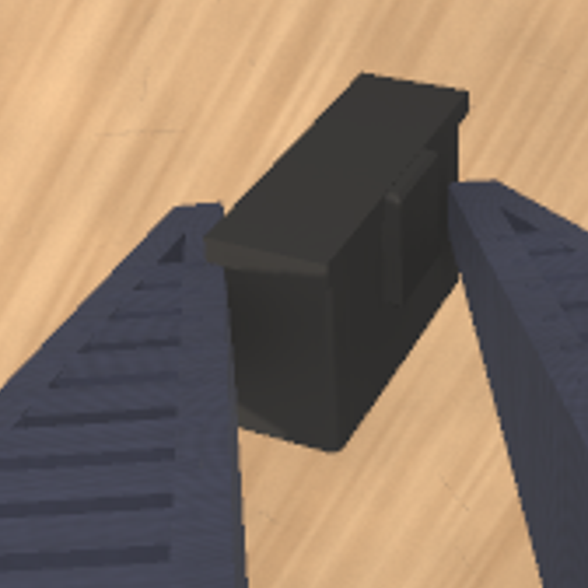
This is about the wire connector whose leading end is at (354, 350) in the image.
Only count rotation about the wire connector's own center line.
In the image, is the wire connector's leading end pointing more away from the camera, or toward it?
away
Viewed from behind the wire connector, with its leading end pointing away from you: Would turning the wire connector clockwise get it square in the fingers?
no
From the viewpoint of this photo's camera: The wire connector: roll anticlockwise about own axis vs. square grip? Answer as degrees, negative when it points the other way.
-30
